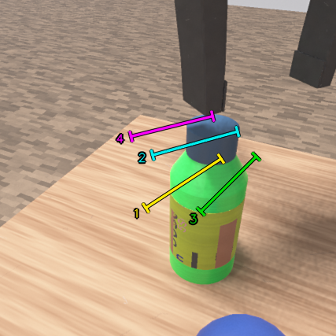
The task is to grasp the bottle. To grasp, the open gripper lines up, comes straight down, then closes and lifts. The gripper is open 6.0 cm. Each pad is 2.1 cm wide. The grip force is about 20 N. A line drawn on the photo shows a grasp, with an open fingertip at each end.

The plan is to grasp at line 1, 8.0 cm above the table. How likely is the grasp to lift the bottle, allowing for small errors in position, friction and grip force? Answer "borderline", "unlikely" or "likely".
unlikely
